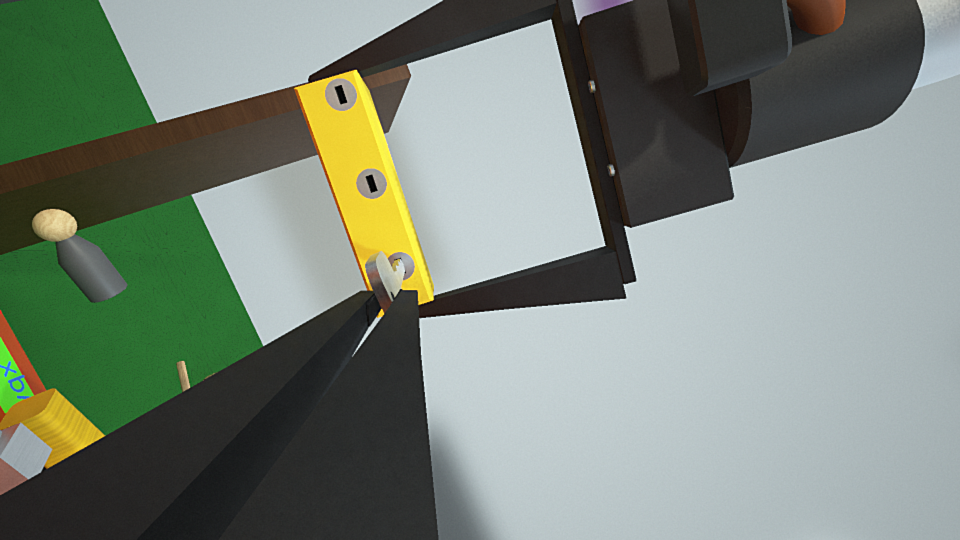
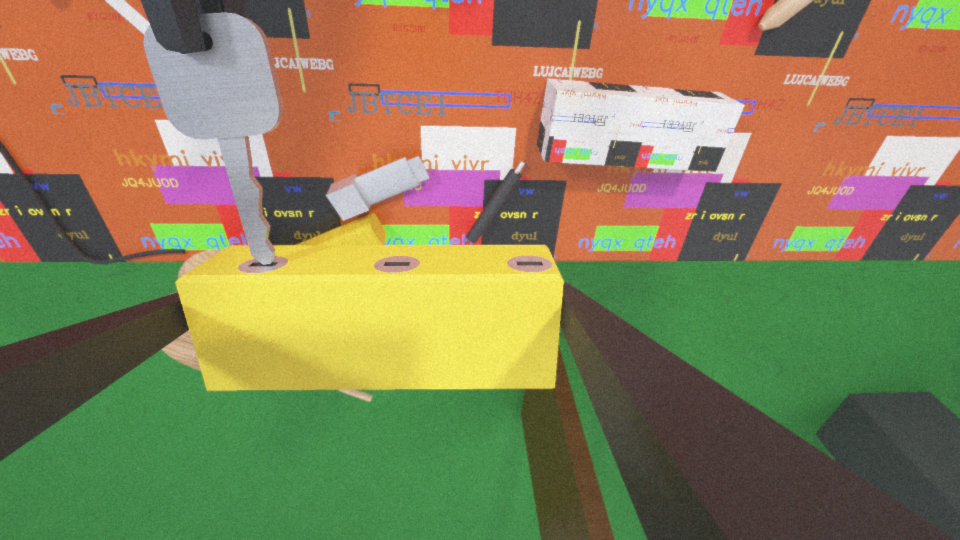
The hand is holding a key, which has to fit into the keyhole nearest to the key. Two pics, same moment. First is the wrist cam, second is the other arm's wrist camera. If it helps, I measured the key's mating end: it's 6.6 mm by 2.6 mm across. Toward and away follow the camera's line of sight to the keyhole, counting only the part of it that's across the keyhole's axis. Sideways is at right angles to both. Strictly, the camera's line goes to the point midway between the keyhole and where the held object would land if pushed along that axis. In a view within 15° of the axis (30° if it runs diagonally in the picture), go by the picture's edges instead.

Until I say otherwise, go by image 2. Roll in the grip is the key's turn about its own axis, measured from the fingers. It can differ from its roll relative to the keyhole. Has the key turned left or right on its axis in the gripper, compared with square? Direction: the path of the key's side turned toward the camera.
right

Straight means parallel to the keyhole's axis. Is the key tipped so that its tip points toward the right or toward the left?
Its tip points toward the right.

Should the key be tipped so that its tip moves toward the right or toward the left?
Its tip should move toward the left.

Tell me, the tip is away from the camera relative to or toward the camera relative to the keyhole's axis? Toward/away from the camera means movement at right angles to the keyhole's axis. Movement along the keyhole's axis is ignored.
toward

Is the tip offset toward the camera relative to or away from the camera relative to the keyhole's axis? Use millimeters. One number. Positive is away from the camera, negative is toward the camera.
-1.0

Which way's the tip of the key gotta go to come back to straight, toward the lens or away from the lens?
Away

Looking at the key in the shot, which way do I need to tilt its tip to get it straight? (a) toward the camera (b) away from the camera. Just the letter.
b
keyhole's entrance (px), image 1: x=400, y=266
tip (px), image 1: x=399, y=263
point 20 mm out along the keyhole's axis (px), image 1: x=395, y=274
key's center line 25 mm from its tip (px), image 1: x=395, y=277
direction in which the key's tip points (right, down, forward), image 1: [-0.11, -0.22, 0.97]
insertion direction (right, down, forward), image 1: [-0.09, -0.16, 0.98]
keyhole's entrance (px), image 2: x=263, y=264
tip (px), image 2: x=268, y=262
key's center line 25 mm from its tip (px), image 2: x=242, y=170
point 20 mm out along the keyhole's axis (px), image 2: x=249, y=192
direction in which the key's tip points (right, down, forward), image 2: [0.07, 0.92, 0.38]
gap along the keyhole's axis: 0.7 mm
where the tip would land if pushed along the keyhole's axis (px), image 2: x=268, y=264
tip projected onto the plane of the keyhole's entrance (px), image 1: x=399, y=262
